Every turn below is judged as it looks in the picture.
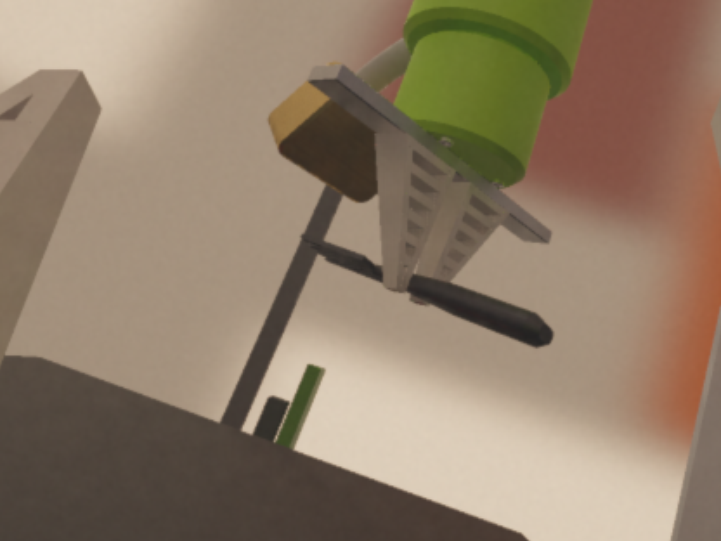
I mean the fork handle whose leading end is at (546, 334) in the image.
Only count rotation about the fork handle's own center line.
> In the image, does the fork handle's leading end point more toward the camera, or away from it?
toward
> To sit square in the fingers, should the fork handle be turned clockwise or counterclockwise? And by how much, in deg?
11 deg counterclockwise
